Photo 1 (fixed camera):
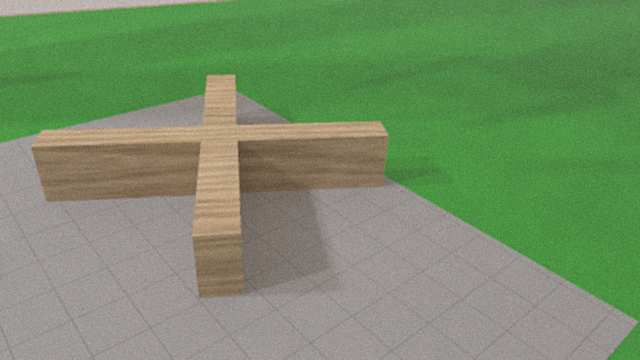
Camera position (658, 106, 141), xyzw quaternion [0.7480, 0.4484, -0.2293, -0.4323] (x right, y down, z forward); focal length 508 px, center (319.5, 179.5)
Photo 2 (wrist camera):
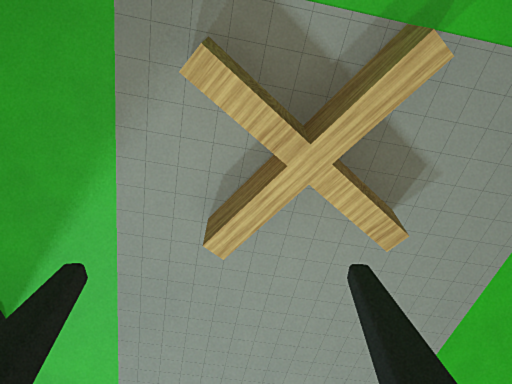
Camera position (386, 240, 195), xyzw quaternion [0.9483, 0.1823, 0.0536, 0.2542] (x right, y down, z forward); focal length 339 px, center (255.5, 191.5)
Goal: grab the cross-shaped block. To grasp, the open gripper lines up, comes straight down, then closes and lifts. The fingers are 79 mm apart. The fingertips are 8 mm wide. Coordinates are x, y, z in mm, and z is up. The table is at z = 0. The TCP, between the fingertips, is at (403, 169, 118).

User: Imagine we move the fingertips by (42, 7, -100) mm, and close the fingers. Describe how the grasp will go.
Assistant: It's held firmly, and lifts cleanly.
